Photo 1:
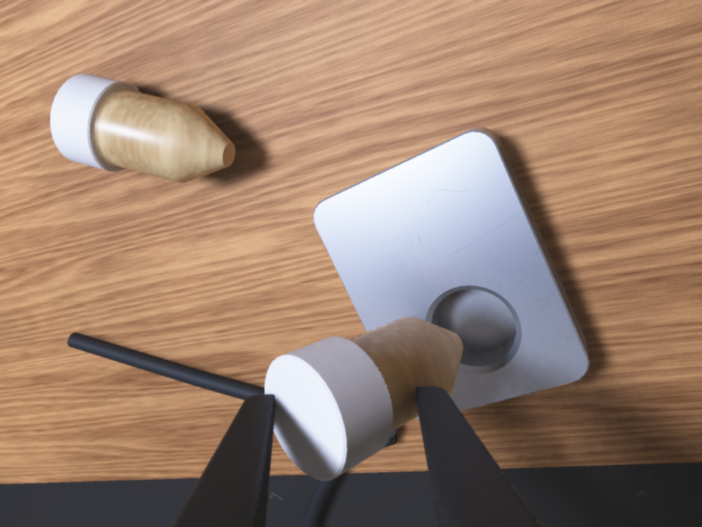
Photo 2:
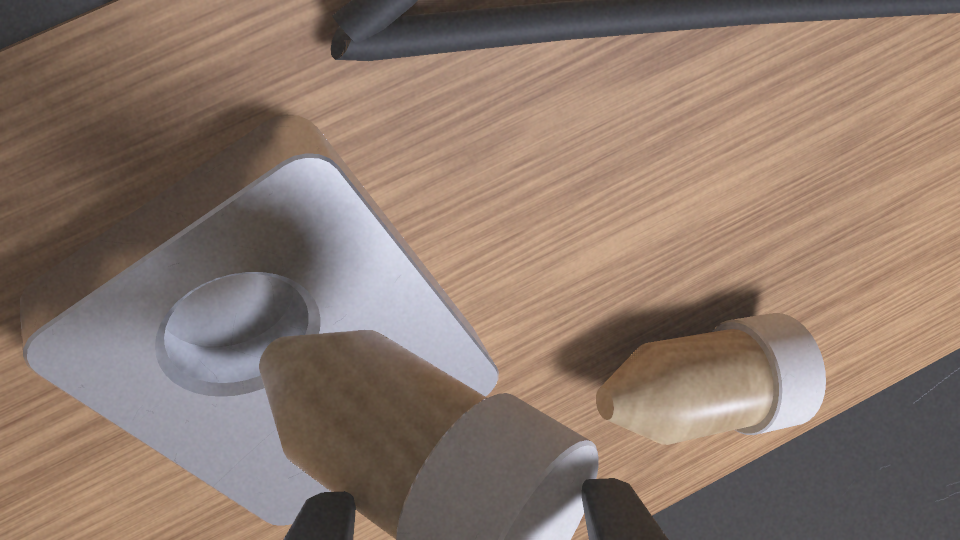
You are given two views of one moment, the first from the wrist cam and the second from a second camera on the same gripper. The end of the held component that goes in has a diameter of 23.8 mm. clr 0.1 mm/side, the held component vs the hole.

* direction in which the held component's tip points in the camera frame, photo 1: [0.73, -0.21, 0.65]
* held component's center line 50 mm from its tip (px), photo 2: (525, 523)
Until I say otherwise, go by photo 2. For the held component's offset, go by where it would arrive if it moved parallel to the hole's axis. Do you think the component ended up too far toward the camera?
Yes
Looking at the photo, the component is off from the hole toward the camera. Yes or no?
Yes
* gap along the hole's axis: 8.0 mm
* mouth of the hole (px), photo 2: (240, 337)
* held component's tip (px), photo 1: (452, 344)
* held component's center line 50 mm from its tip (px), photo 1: (311, 413)
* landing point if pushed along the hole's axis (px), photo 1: (456, 332)
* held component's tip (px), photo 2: (276, 356)
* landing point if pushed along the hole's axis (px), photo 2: (265, 325)
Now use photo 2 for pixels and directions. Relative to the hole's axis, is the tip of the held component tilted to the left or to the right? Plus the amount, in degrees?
left, 28°
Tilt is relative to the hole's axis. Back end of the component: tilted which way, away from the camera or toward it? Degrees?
Away from the camera, 3°
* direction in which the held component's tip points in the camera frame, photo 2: [-0.78, -0.41, 0.46]
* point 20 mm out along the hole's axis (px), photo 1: (462, 361)
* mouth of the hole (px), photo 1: (471, 330)
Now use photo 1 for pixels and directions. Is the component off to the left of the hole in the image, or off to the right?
It's off to the left.
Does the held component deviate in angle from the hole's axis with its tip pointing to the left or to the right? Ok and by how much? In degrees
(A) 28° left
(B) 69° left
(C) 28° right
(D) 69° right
C
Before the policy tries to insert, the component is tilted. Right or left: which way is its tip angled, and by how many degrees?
Right, 28 degrees
